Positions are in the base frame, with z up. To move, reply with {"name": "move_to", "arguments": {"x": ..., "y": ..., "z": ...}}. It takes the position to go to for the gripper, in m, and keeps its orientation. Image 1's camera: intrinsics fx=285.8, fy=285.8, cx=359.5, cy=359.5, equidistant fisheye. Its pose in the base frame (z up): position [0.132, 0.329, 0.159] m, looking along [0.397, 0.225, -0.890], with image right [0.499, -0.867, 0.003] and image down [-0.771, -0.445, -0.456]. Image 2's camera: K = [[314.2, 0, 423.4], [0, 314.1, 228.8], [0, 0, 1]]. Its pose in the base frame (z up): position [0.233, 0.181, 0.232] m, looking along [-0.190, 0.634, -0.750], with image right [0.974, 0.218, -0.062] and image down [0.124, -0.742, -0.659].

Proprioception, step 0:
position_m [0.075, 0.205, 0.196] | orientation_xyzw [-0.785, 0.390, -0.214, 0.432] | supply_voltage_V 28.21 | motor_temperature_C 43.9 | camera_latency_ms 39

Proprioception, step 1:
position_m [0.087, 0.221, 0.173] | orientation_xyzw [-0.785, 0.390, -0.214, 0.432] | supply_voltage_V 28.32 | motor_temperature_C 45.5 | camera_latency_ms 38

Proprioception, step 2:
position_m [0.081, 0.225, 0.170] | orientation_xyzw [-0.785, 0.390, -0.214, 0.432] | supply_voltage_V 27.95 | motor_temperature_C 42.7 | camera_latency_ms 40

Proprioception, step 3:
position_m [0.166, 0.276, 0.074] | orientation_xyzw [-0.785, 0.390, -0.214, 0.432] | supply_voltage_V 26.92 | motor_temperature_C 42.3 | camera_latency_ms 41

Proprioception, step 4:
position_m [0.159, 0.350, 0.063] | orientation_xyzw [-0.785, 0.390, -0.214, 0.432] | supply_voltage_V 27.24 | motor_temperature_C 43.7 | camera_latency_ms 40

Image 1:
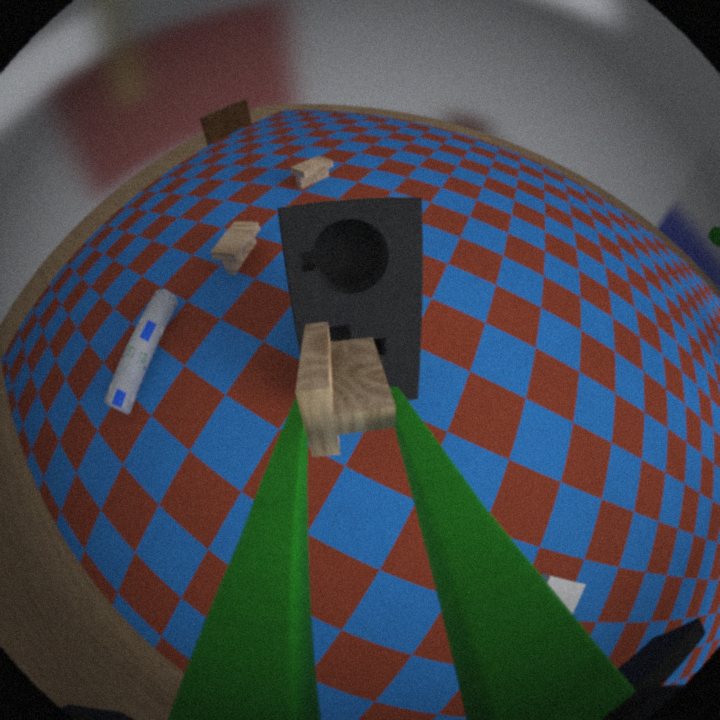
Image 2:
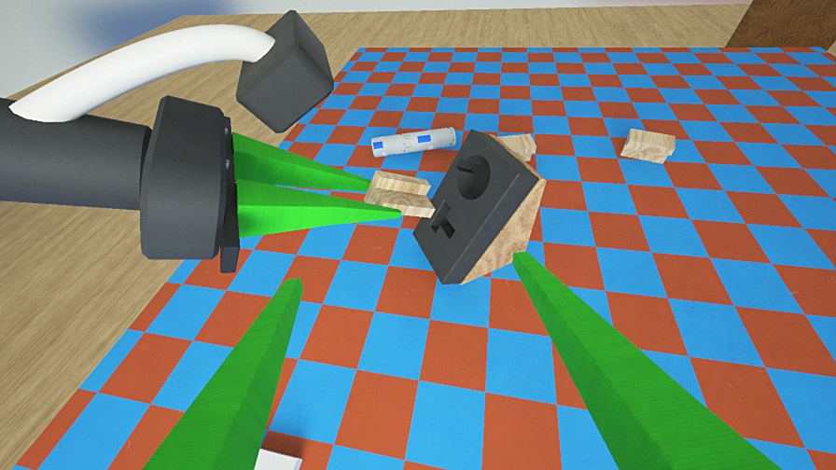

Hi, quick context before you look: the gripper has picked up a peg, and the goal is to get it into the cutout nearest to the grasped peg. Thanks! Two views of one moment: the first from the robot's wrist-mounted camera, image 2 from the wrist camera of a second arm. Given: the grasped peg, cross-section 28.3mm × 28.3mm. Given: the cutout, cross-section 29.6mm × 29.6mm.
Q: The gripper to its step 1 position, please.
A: {"name": "move_to", "arguments": {"x": 0.087, "y": 0.221, "z": 0.173}}
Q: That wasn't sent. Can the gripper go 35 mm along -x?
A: {"name": "move_to", "arguments": {"x": 0.124, "y": 0.350, "z": 0.063}}
